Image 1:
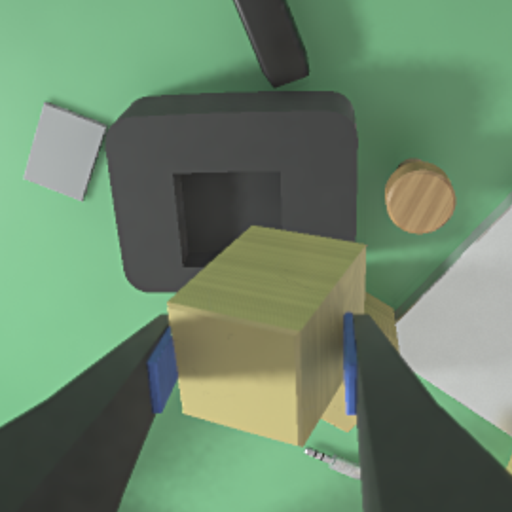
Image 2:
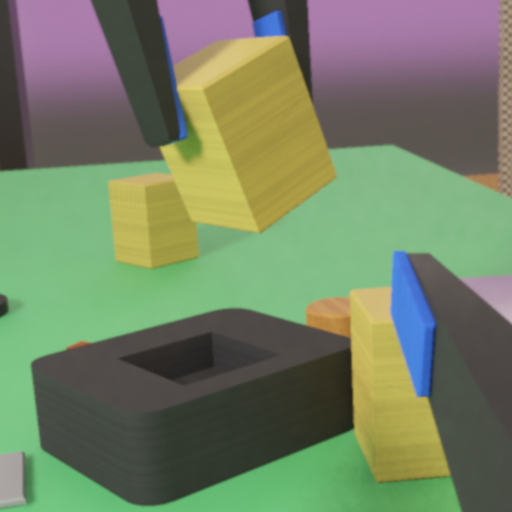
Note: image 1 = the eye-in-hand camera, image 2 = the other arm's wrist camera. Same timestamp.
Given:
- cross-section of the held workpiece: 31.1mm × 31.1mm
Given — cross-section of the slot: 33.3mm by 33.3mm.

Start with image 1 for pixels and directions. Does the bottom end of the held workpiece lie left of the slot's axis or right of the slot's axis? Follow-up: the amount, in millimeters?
Right, 26 mm
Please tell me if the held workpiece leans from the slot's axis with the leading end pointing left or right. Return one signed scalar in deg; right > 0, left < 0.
+21
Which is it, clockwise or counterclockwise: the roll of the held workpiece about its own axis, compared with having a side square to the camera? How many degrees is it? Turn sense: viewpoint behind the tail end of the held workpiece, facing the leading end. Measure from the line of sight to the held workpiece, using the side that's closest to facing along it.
Counterclockwise, 34°
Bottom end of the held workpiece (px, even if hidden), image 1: x=309, y=286
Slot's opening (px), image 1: x=229, y=221
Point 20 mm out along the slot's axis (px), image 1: x=220, y=250
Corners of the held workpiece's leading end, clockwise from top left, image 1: x=256, y=227, x=364, y=245, x=360, y=344, x=262, y=322
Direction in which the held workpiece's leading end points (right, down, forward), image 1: [0.36, -0.52, 0.77]
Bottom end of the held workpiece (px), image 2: x=264, y=201
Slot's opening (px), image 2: x=199, y=356
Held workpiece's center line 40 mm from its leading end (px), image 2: x=213, y=71
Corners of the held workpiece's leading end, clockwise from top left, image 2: x=196, y=222, x=267, y=173, x=333, y=180, x=260, y=233
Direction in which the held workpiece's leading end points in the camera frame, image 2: [0.34, 0.83, 0.44]
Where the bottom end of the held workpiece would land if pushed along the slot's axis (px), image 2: x=271, y=335
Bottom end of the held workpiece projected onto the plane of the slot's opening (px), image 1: x=312, y=221
